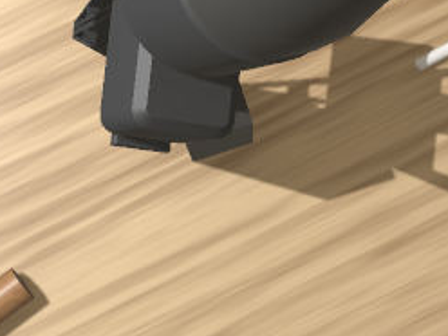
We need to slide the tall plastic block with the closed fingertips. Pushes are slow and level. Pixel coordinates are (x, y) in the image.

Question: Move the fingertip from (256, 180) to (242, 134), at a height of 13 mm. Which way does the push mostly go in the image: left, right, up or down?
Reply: up

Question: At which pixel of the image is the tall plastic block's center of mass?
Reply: (212, 116)

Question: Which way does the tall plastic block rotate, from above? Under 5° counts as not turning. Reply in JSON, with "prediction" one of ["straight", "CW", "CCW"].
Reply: {"prediction": "CCW"}
